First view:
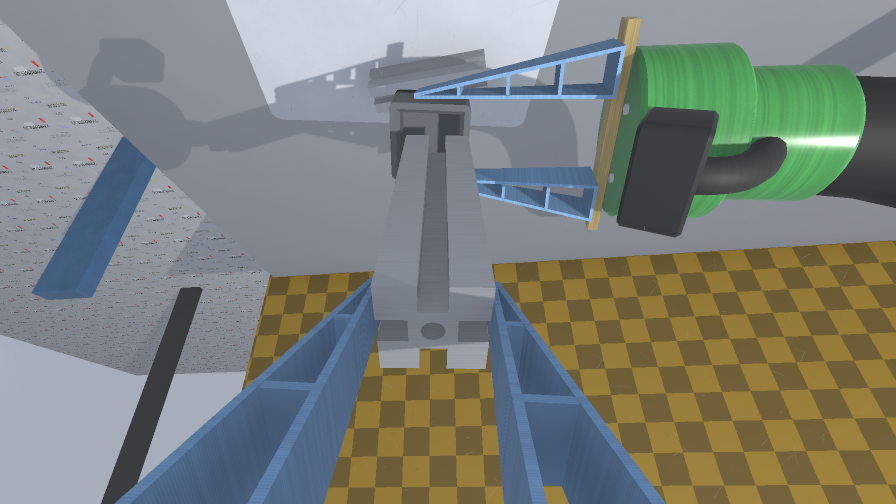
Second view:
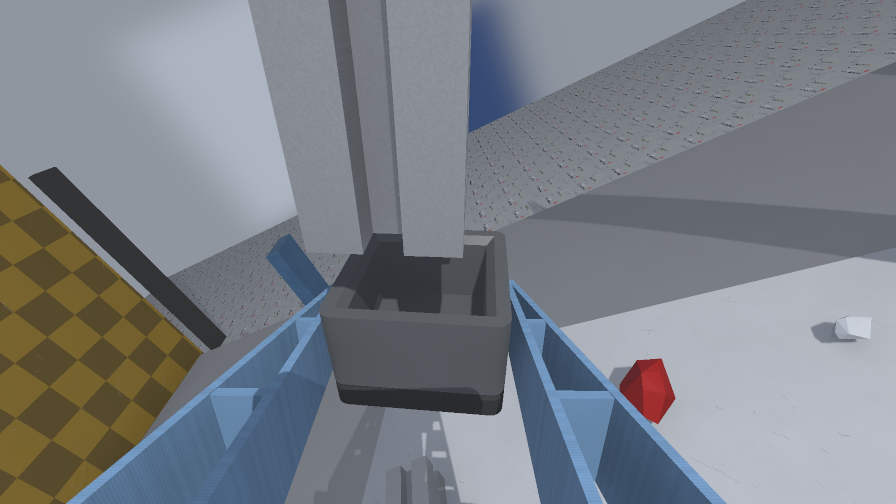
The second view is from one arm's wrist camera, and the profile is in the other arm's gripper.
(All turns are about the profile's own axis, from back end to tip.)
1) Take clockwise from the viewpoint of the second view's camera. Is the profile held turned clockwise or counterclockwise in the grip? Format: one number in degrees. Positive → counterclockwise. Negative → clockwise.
0
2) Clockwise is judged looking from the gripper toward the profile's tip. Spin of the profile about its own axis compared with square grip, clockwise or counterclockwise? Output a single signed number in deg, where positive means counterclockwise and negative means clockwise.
0
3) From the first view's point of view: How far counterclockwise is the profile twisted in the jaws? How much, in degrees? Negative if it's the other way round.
0
